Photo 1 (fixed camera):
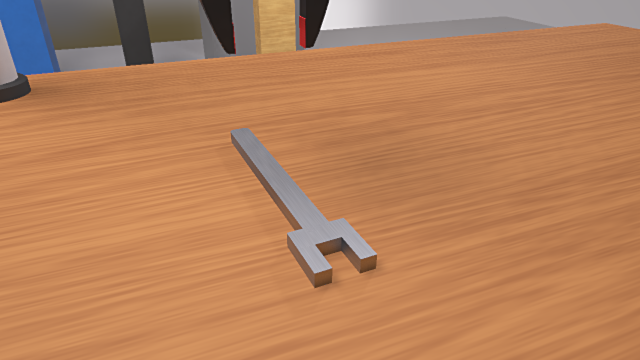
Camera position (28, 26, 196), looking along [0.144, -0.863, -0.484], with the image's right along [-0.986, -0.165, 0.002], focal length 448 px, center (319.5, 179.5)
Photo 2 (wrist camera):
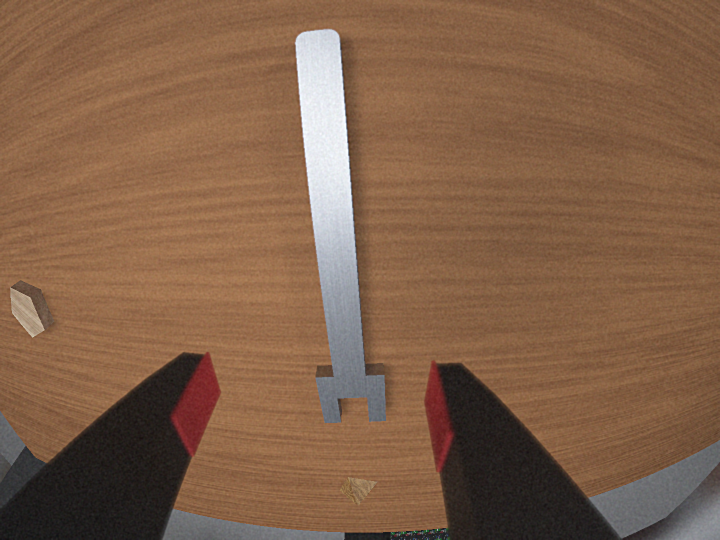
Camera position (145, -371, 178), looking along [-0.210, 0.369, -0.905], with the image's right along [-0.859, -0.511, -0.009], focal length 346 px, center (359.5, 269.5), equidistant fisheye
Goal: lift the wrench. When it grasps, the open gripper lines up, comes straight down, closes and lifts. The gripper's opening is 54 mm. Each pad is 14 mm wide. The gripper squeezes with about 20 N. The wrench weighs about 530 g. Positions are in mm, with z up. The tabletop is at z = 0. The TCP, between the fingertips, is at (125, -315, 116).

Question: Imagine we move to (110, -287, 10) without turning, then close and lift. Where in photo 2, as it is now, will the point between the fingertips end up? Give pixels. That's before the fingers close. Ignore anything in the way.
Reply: (339, 288)

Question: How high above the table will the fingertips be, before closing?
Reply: 10 mm

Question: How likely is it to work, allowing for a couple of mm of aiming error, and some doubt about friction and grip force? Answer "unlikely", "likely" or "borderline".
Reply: borderline
